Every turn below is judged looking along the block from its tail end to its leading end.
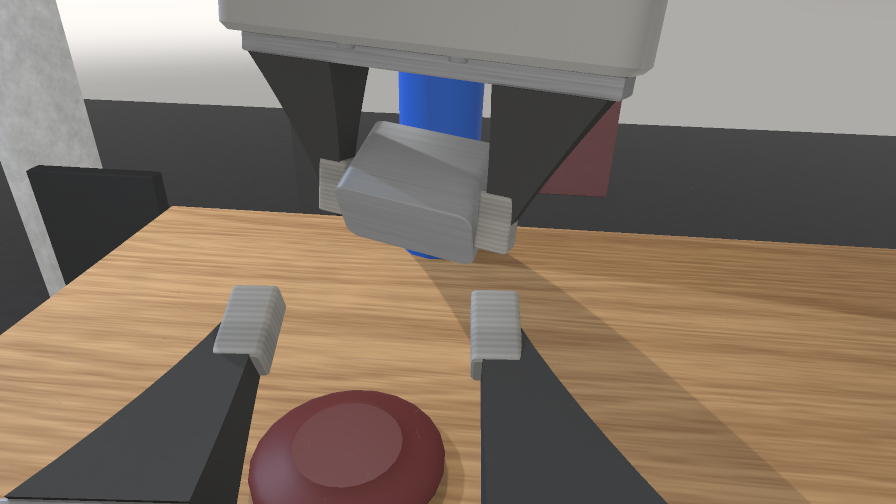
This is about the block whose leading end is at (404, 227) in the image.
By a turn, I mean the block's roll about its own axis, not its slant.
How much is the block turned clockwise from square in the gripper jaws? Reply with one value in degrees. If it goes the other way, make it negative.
-5
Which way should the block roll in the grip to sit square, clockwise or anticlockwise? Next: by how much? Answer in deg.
clockwise, 5°
